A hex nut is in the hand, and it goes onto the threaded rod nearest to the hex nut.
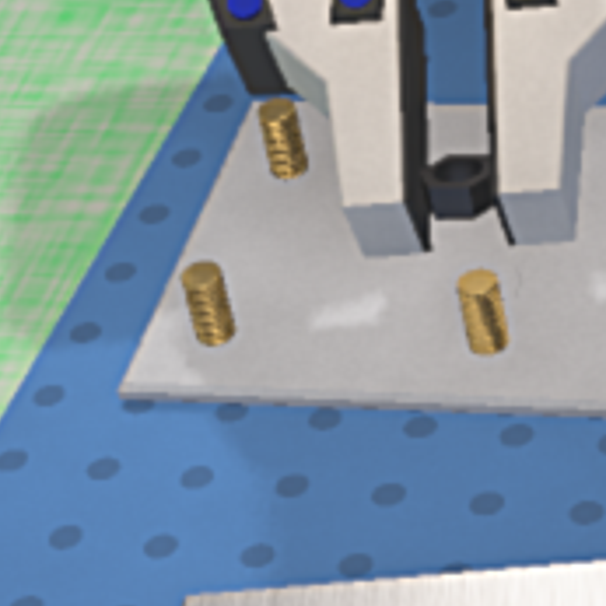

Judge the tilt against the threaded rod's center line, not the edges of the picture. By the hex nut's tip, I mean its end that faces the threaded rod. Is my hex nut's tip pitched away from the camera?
No.
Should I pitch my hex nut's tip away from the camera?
Yes.
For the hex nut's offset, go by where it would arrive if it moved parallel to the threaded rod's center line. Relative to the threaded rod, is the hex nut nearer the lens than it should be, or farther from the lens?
Nearer
